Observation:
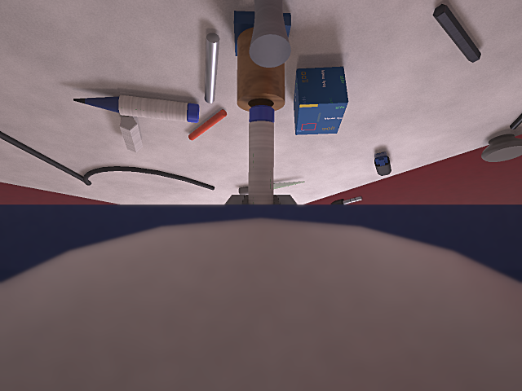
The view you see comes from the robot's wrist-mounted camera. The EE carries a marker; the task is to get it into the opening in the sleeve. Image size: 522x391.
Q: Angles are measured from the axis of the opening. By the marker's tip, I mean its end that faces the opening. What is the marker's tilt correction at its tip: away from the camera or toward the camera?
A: The tip needs 6.8° away from the camera.
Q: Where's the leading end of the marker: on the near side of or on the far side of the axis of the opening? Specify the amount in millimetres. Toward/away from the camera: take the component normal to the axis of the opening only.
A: near side, 0.7 mm
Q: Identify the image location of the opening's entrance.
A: (260, 103)
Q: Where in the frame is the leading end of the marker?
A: (261, 108)
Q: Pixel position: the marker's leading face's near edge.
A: (261, 105)
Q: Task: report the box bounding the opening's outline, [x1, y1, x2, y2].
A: [248, 98, 273, 108]
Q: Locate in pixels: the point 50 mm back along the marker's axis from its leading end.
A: (260, 196)
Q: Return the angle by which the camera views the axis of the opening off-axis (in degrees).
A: 67.1 deg
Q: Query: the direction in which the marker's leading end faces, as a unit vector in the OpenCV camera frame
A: [0.01, -1.00, -0.02]
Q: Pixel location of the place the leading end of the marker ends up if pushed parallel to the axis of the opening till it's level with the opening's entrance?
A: (261, 103)
